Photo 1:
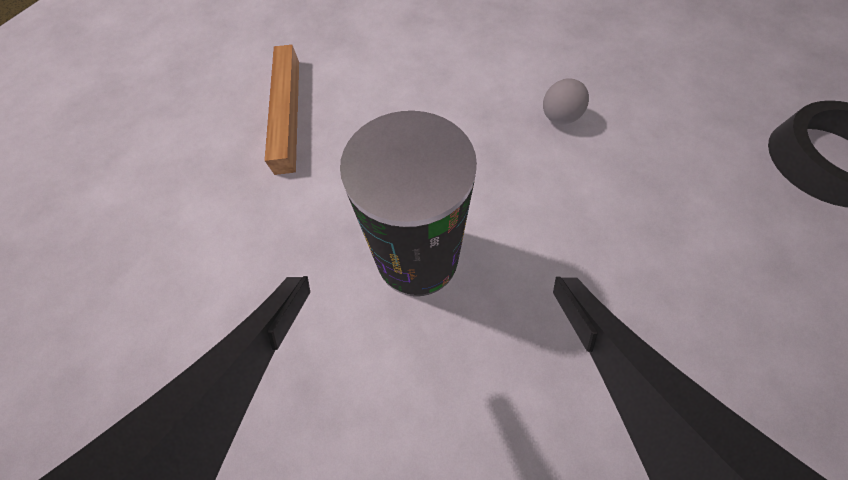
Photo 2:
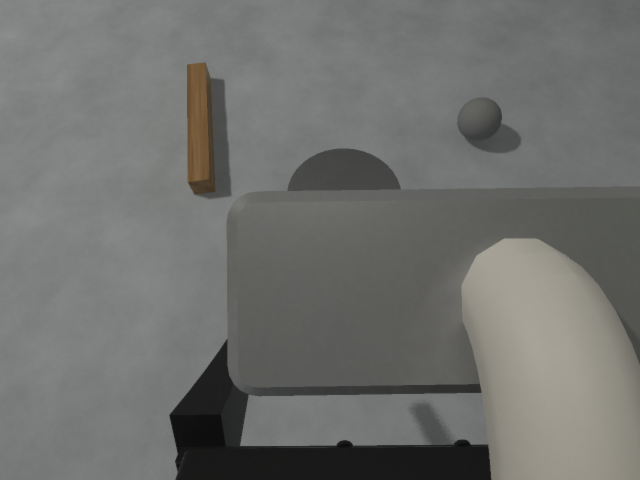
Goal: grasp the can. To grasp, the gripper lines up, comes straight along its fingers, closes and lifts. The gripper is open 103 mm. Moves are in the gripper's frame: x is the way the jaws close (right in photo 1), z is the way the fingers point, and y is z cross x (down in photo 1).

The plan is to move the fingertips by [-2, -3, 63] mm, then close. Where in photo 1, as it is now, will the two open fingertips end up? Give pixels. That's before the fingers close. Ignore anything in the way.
[340, 221] and [515, 221]

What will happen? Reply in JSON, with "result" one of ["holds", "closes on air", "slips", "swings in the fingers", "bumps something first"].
{"result": "holds"}

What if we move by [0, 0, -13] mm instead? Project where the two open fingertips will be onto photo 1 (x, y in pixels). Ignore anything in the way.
[298, 302] and [565, 303]

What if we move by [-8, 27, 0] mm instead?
[302, 334] and [527, 335]

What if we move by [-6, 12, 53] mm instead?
[331, 252] and [509, 252]

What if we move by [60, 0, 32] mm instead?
[447, 250] and [653, 250]
